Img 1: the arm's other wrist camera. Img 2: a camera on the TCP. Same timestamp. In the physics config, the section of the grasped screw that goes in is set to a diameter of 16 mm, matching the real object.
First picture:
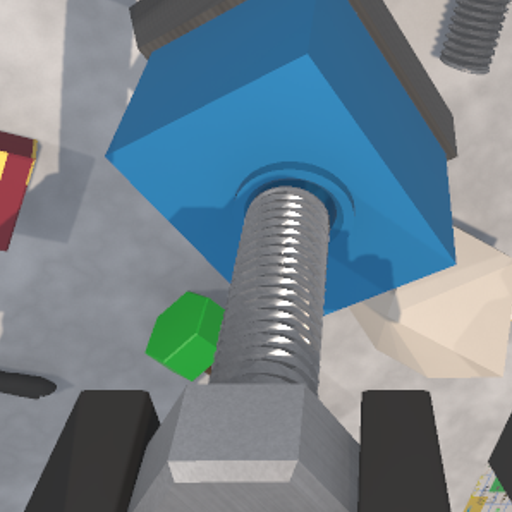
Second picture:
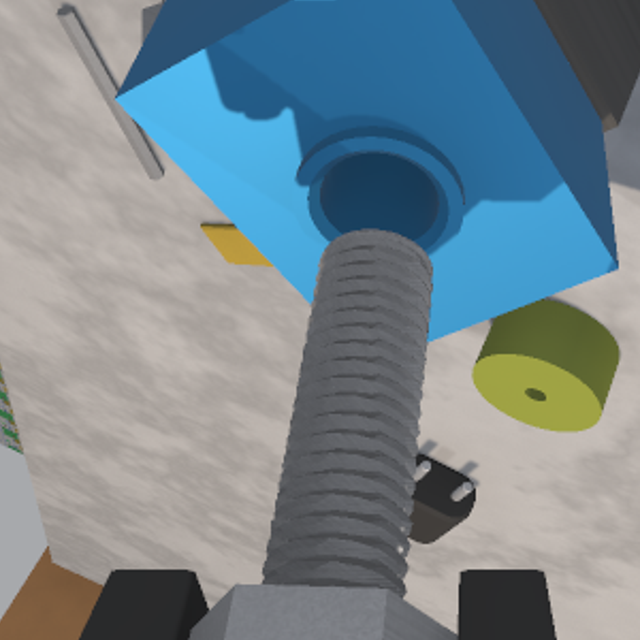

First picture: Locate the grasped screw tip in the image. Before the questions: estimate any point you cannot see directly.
(288, 219)
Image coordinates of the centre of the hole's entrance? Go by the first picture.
(293, 216)
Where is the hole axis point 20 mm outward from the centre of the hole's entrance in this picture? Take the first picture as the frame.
(283, 291)
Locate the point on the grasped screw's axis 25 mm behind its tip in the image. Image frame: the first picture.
(274, 310)
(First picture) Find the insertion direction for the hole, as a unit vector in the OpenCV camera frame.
[-0.01, -0.64, 0.77]
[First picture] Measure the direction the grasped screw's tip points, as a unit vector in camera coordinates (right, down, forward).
[-0.02, -0.55, 0.83]
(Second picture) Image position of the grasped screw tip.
(377, 266)
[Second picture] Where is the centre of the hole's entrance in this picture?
(378, 208)
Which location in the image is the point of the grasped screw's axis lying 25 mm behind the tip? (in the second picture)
(356, 418)
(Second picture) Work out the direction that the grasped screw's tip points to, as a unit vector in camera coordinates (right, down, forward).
[0.02, -0.78, 0.63]
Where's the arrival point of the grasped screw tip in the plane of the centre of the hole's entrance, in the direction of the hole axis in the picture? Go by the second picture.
(381, 235)
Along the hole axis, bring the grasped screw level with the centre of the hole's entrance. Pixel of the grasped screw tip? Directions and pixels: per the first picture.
(291, 197)
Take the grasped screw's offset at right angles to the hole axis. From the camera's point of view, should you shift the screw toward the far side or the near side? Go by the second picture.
The near side
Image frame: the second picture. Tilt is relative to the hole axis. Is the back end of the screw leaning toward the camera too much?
No
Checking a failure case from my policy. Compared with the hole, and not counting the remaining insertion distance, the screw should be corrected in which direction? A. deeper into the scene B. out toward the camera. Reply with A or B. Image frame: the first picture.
A
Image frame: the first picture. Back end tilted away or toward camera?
toward
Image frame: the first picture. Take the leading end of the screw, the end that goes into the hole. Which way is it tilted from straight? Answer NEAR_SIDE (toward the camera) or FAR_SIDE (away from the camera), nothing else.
FAR_SIDE
